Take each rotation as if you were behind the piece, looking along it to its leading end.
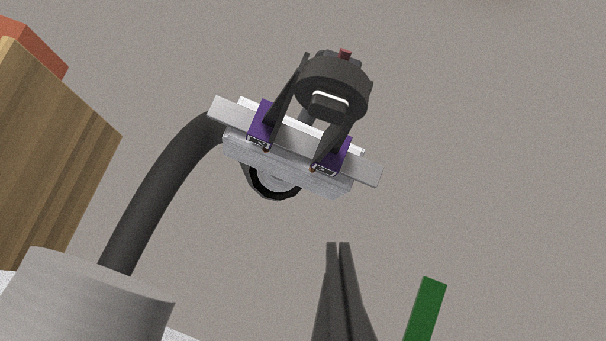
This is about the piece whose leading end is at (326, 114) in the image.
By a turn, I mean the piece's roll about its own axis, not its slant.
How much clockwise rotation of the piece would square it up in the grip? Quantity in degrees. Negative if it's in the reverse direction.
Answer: -4.7

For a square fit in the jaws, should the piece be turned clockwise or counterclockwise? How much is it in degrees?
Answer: Counterclockwise, 4.7 degrees
